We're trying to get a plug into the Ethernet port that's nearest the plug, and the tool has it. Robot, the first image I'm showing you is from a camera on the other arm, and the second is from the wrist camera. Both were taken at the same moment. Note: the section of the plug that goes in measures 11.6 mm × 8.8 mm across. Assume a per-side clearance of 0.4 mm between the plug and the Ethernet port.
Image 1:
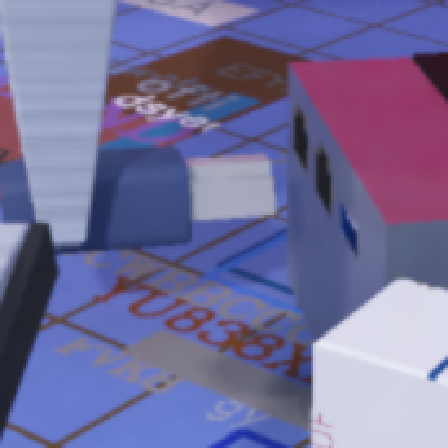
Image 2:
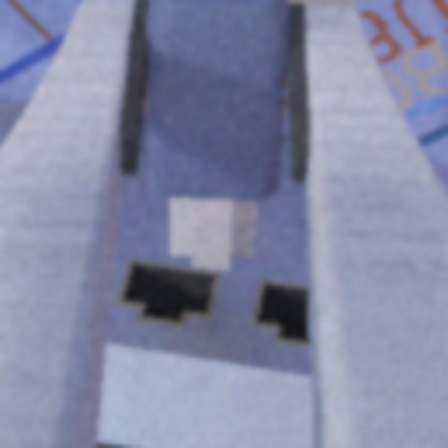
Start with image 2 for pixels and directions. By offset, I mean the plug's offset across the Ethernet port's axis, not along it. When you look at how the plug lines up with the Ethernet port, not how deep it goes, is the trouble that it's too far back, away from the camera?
Yes
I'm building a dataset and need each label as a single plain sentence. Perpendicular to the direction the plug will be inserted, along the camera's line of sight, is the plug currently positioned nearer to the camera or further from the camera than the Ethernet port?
It is positioned further from the camera.
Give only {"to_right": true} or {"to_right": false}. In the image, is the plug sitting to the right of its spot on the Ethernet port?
{"to_right": true}
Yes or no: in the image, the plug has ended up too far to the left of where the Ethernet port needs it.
No
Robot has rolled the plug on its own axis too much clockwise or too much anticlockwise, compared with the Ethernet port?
anticlockwise
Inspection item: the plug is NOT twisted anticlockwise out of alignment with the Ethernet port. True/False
False
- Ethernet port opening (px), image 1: [323, 182]
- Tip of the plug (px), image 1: [269, 187]
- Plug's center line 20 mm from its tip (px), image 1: [154, 195]
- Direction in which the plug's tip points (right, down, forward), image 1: [0.96, -0.09, 0.28]
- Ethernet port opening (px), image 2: [169, 288]
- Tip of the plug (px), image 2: [211, 239]
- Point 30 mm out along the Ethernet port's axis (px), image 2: [170, 134]
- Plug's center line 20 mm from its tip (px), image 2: [215, 134]
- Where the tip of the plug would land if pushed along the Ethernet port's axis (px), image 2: [210, 279]
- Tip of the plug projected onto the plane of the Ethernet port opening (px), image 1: [316, 184]
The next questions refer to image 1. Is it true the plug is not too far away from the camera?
No
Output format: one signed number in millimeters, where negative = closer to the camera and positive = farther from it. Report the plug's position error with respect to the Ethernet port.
6.1
